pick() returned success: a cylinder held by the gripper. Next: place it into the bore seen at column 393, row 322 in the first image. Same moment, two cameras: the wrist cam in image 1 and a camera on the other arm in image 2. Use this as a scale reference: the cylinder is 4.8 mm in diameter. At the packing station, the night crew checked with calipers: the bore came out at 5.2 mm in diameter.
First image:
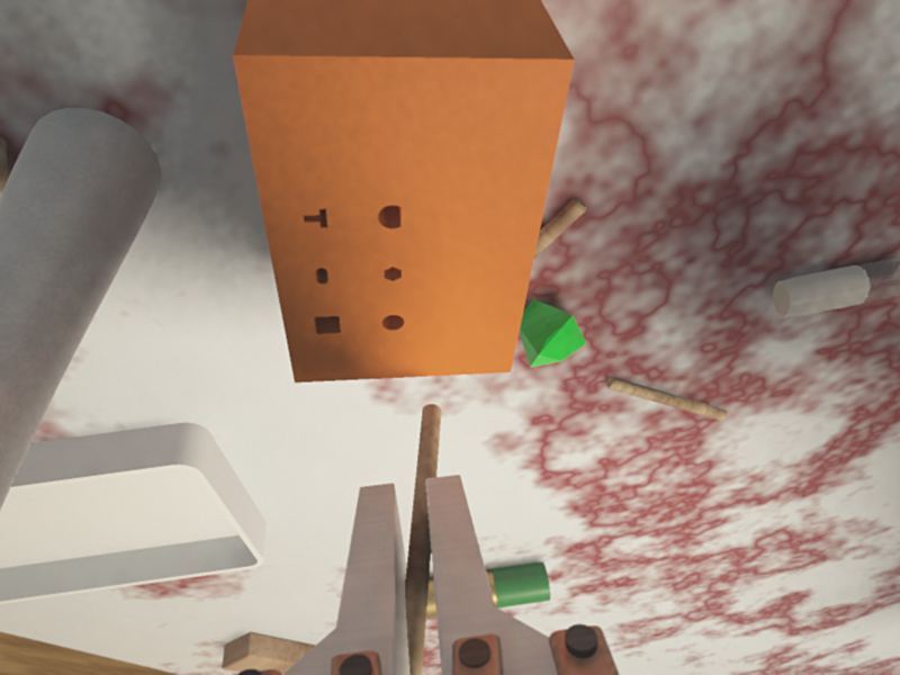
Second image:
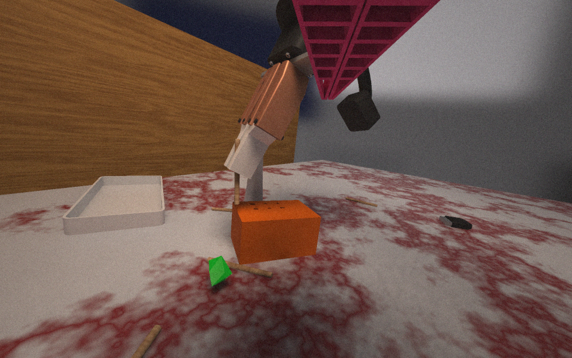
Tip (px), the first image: (432, 407)
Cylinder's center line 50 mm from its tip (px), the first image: (414, 616)
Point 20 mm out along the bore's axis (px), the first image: (398, 390)
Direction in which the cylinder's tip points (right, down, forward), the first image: [0.05, -0.74, 0.67]
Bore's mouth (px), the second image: (255, 208)
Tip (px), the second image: (236, 204)
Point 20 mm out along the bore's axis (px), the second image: (257, 190)
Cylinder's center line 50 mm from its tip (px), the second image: (237, 152)
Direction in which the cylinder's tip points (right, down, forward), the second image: [-0.03, 1.00, 0.07]
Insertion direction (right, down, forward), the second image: [-0.10, 0.97, 0.21]
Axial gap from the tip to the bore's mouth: 0.88 cm
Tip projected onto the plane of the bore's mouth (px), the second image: (236, 213)
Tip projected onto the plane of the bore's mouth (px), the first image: (428, 380)
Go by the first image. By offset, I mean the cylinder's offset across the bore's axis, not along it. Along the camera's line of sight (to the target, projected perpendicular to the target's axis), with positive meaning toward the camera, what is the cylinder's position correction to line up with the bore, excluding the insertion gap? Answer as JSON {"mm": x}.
{"mm": 22.4}
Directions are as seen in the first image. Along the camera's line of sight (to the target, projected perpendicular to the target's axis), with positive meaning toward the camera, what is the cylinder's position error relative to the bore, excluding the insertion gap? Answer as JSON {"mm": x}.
{"mm": -22.4}
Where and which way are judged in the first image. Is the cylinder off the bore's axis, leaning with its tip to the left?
No
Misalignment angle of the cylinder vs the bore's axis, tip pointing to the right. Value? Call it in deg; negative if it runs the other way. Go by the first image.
+9
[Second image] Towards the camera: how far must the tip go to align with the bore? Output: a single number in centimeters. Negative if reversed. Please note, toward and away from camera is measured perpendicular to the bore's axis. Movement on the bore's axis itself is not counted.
-1.39
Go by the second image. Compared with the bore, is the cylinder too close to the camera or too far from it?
Too close
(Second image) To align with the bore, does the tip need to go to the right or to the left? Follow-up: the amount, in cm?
Right, 1.91 cm
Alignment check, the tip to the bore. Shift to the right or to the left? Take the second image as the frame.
Right
